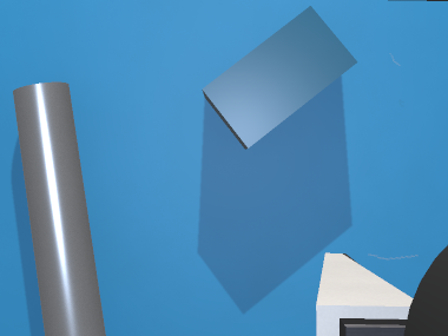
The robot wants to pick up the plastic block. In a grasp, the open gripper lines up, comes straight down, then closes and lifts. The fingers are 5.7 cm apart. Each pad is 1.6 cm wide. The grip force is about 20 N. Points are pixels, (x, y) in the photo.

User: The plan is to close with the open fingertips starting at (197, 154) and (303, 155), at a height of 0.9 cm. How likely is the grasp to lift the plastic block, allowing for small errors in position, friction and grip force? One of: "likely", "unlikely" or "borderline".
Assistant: unlikely
